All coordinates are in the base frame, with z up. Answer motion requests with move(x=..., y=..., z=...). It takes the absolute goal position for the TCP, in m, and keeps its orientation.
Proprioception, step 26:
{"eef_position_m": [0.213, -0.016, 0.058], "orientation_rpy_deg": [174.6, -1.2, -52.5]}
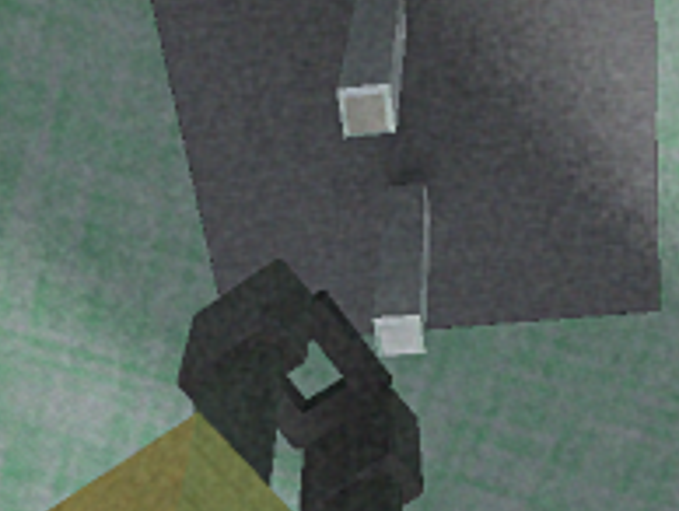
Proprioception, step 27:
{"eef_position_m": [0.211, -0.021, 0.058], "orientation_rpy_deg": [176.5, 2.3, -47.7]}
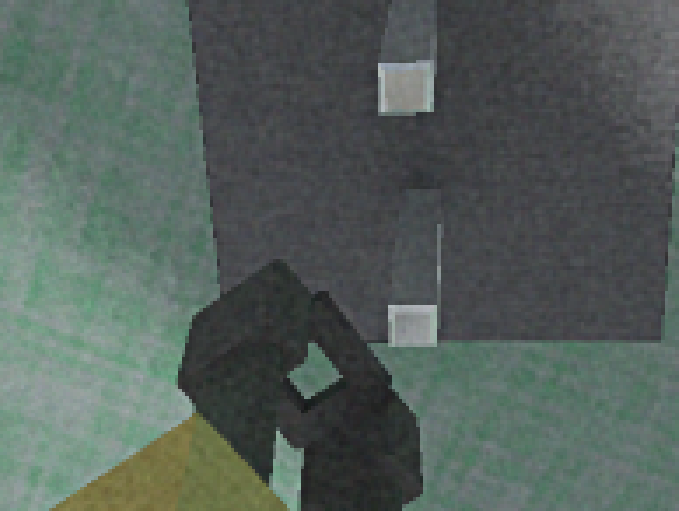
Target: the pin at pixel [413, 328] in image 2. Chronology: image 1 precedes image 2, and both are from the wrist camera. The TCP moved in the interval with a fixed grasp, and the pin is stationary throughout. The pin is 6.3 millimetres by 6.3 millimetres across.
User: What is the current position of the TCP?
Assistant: [0.211, -0.021, 0.058]
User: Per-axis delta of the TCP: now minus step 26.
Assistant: [-0.002, -0.005, 0.000]
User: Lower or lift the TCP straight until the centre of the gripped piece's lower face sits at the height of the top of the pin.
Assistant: move(x=0.211, y=-0.021, z=0.045)
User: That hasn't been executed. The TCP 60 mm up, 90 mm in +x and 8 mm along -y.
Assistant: move(x=0.301, y=-0.029, z=0.118)
